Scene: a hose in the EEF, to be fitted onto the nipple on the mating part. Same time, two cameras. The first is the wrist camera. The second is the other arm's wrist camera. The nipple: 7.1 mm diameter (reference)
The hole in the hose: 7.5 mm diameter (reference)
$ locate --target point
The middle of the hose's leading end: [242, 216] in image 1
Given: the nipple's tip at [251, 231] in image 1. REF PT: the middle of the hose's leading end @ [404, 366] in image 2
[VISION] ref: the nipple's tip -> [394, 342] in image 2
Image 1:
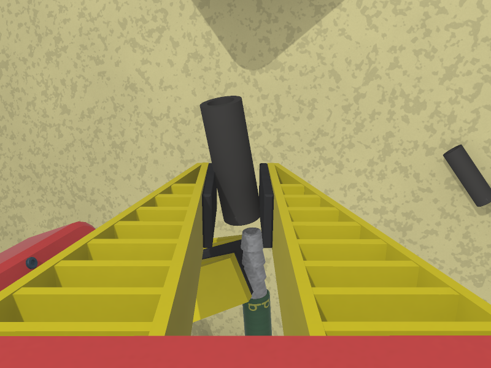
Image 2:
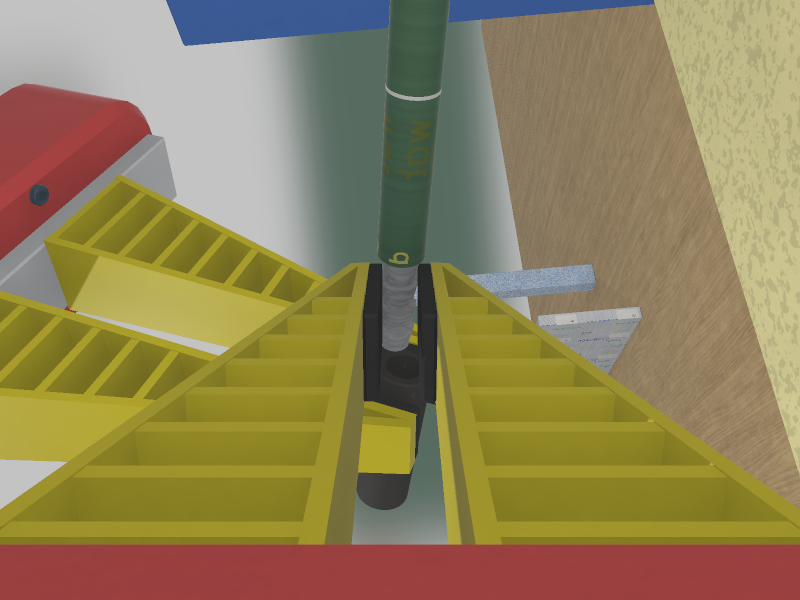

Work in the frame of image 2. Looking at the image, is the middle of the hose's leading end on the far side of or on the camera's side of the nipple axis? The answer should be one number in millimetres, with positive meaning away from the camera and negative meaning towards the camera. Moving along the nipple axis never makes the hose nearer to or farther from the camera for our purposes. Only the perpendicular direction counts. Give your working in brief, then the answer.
Image 2: leading end at [404, 366], nipple at [394, 342]
Image 1: leading end at [242, 216], nipple at [251, 231]
Let g be the gap along the axis, d the offset away from image 2's camera, and s the offset to the right in image 2
s ≈ 2.4 mm
In image 2 it looks 4.7 mm out along the axis: 0.75 g - 0.66 d + 0.01 s = 4.7
In image 1 it looks -2.4 mm across the axis (right is positive): 0.96 d + 0.28 s = -2.4
Solving: g = 3.4 mm, d = -3.2 mm
So: -3.2
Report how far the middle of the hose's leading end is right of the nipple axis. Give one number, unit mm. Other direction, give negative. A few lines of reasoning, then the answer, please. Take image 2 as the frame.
Leading end at [404, 366], nipple at [394, 342]
Gap along the axis ≈ 3.5 mm
Pushed straight on, it lands at [405, 353]
Its miss has a component of 12.1 px right
Scale that way ≈ 5.07 px/mm
Offset = 12.1 / 5.07 = 2.4 mm
So: 2.4
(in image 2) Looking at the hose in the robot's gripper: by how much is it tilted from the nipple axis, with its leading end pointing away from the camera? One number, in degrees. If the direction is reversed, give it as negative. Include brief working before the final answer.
Leading end at [404, 366]
30 mm back along its center line: [385, 472]
If it were straight, that would be at [395, 464]
The difference has a component of 9.5 px towards the camera
At about 3.58 px/mm, that's 9.5 / 3.58 = 2.7 mm
Its rear end leans asin(2.7 / 30) = 5° that way, so its leading end points away from the camera
So: 5
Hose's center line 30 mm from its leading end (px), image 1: [224, 120]
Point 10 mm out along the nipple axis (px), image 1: [249, 200]
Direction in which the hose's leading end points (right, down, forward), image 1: [0.17, 0.91, 0.39]
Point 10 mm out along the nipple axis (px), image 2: [391, 378]
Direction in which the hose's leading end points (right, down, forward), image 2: [0.14, -0.83, -0.55]
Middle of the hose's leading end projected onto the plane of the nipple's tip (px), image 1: [243, 227]
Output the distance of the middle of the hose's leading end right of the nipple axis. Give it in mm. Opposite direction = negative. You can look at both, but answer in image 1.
-2.3
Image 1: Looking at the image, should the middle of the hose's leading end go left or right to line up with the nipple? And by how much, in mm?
Right, 2.3 mm
